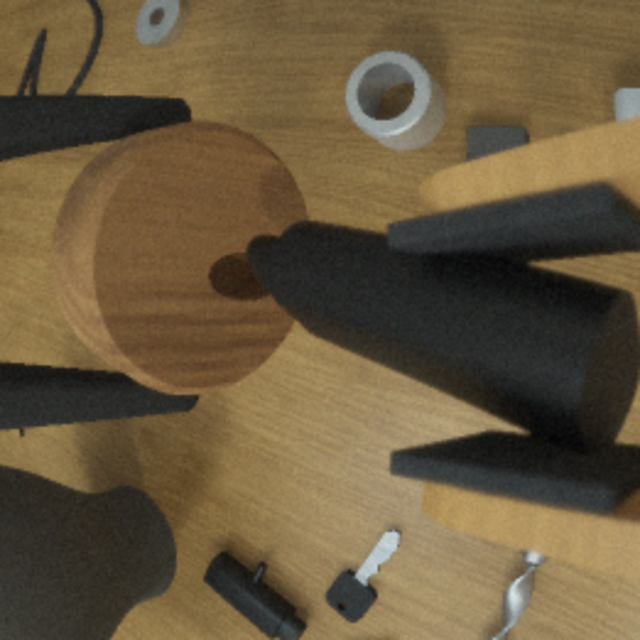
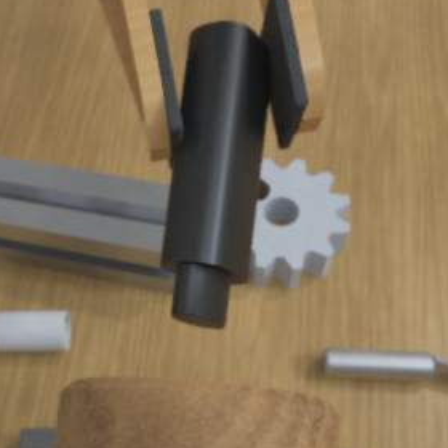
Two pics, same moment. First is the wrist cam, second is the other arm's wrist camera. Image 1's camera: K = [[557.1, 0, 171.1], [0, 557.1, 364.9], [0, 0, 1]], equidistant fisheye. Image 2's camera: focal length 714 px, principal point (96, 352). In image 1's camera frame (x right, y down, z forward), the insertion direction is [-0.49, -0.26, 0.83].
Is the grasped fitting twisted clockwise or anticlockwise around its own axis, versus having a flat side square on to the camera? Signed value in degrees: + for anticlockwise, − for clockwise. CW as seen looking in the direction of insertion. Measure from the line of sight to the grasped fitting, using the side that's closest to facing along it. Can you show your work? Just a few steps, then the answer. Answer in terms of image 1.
Across its tip, its midline runs from (266, 289) to (292, 250)
Square to the camera, that would run from (272, 293) to (285, 246)
So it's rolled about 23° clockwise
Final answer: -23

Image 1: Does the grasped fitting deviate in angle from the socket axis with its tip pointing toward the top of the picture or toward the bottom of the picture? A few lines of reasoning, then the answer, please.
Tip at (279, 270)
50 mm back along its center line: (574, 368)
If it were straight, that would be at (589, 346)
The difference has a component of 25.5 px toward the bottom of the picture
At about 10.17 px/mm, that's 25.5 / 10.17 = 2.5 mm
Its tail end leans asin(2.5 / 50) = 3° that way, so its tip points toward the top of the picture
Final answer: up

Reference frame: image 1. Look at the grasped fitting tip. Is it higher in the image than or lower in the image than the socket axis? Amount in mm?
higher, 2.3 mm

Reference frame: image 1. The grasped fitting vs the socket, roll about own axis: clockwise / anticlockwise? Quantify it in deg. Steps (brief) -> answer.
Across its tip, its midline runs from (266, 289) to (292, 250)
Matched to the socket, that would run from (275, 293) to (282, 246)
So it's rolled about 32° clockwise
Final answer: clockwise, 32°

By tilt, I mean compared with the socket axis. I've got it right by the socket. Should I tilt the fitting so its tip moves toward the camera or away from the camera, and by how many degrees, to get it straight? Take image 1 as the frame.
Tip toward the camera, 3°

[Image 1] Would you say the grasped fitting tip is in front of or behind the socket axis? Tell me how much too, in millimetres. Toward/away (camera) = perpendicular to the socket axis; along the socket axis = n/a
in front, 4.8 mm

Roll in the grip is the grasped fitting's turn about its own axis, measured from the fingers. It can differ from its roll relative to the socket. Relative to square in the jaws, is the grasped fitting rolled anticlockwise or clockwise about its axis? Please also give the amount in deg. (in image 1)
clockwise, 31°
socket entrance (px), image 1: (247, 276)
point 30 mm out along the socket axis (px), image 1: (371, 306)
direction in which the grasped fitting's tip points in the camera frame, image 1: [-0.43, -0.31, 0.85]
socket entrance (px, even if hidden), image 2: (206, 399)
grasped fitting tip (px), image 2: (198, 322)
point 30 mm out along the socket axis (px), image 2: (217, 249)
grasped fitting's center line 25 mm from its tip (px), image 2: (214, 195)
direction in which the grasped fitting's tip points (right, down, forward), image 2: [-0.13, 0.99, -0.08]
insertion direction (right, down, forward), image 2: [-0.09, 0.99, -0.14]
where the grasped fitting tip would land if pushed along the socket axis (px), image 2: (193, 395)
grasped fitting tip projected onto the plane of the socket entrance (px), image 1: (228, 260)
